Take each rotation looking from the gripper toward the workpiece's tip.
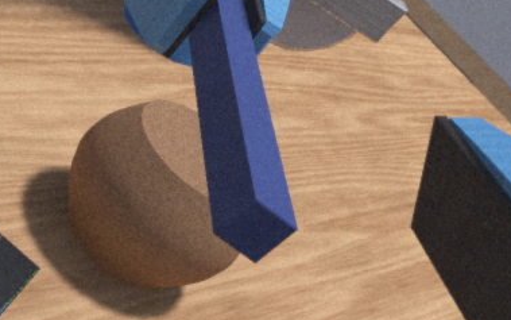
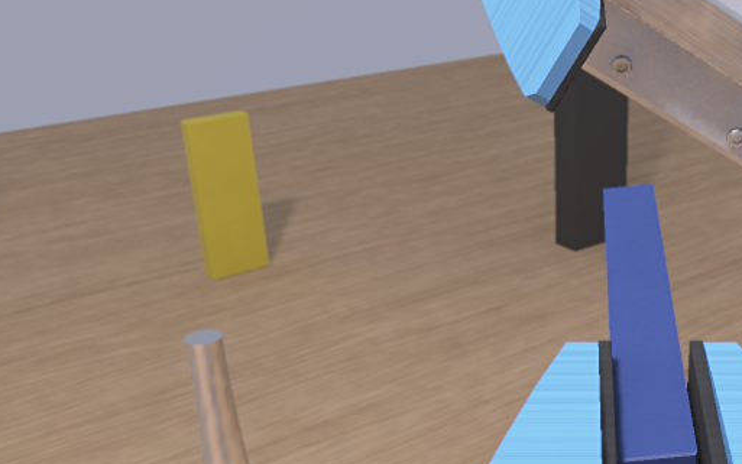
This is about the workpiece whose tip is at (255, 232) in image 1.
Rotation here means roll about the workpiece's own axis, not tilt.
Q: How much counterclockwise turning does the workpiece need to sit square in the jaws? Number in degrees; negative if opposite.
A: -6

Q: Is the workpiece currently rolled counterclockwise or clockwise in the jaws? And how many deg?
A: Counterclockwise, 6°
